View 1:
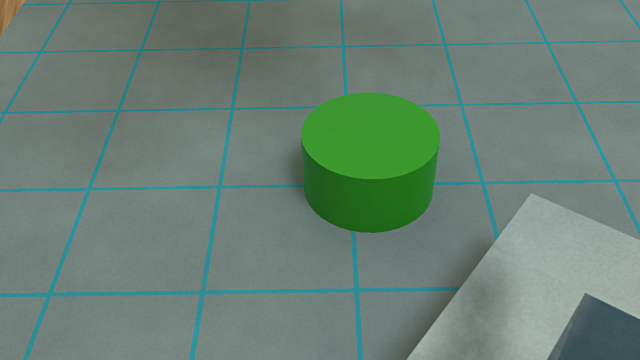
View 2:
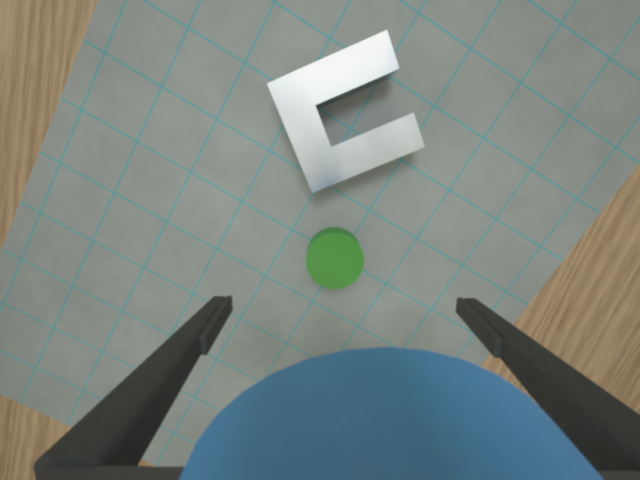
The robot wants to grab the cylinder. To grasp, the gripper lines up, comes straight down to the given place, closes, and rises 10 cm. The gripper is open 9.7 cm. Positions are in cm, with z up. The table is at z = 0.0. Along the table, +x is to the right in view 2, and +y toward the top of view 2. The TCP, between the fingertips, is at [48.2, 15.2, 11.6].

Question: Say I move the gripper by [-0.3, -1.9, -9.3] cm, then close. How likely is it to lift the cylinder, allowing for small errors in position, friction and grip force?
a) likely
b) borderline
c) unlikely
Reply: c

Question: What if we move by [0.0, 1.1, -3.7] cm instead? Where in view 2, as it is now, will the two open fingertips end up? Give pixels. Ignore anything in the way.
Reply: [249, 255] and [432, 256]

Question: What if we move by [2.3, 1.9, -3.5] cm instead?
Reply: [291, 241] and [478, 243]

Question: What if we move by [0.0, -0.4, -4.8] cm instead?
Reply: [253, 275] and [424, 276]

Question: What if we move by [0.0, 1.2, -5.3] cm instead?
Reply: [254, 246] and [423, 247]

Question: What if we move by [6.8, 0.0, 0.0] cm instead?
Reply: [388, 303] and [612, 304]

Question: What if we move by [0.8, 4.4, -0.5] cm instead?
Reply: [248, 200] and [478, 202]

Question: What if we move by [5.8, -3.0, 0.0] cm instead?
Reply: [363, 365] and [577, 366]

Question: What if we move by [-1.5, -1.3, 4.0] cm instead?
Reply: [161, 385] and [450, 388]
